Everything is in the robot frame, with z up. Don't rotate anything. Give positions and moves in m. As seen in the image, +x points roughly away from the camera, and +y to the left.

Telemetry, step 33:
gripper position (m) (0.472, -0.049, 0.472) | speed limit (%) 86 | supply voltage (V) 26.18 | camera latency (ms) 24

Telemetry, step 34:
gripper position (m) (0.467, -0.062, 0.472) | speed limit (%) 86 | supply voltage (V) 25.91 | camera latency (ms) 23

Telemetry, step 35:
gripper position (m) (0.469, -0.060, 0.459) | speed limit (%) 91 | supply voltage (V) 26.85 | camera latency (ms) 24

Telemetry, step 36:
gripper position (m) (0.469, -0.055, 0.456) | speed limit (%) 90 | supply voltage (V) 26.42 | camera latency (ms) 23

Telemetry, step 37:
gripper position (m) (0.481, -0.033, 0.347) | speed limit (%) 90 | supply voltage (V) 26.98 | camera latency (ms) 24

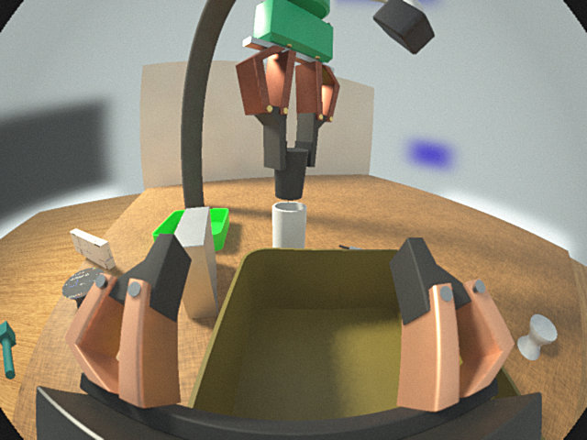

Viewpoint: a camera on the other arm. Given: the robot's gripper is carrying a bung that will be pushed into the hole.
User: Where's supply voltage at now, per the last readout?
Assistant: 26.98 V
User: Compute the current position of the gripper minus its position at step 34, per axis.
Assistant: (0.014, 0.029, -0.125)
